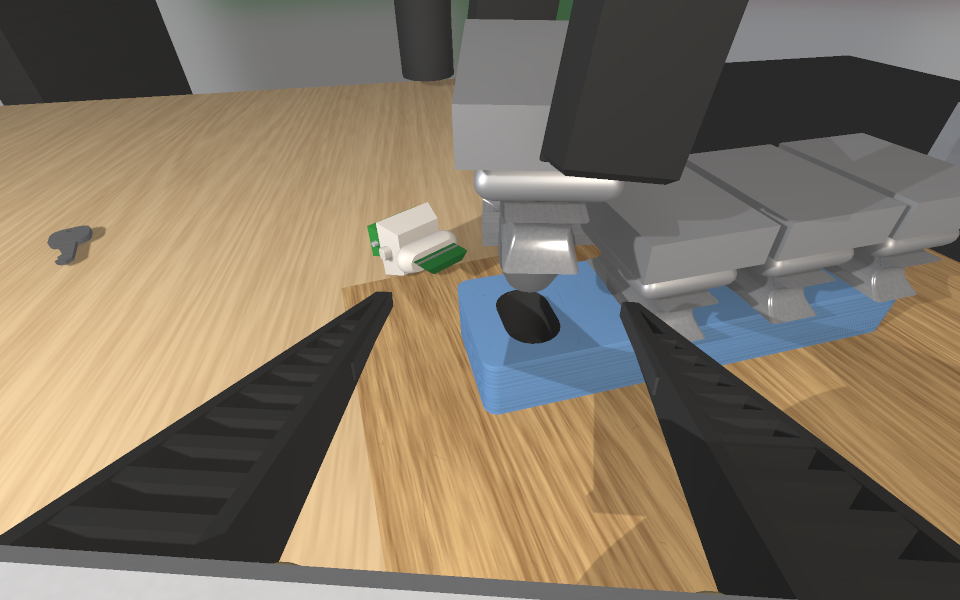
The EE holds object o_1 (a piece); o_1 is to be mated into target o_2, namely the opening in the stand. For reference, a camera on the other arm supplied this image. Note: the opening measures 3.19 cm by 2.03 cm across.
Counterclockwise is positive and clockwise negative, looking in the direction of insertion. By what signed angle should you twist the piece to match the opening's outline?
+15°

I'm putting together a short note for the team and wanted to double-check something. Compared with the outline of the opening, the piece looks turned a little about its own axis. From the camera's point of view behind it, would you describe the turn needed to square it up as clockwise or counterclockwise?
Counterclockwise

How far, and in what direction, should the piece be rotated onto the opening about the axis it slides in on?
15 degrees counterclockwise

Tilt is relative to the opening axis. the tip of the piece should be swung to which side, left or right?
right

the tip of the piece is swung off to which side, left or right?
left

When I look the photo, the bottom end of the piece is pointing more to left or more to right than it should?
left

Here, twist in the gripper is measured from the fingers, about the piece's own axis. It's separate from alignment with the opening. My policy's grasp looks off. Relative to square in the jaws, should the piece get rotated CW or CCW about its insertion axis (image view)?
CCW

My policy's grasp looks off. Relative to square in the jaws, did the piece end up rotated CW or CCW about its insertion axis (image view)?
CW

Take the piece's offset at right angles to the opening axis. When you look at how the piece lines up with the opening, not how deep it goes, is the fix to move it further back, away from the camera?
Yes

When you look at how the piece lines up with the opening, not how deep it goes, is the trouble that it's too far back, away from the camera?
No

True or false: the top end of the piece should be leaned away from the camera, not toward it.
True

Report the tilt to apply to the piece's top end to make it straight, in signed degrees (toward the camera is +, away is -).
-7°
